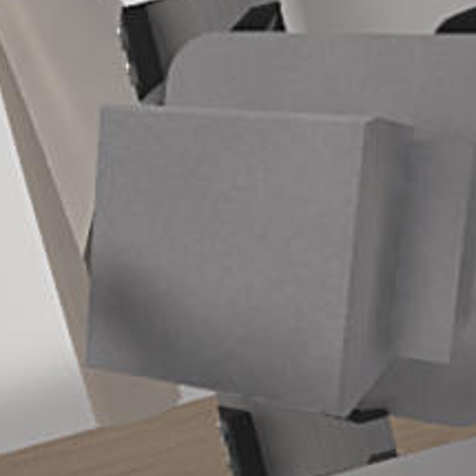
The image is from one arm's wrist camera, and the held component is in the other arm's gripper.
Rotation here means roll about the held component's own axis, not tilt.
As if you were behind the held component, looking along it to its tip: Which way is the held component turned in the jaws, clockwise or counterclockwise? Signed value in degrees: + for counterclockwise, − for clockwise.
20
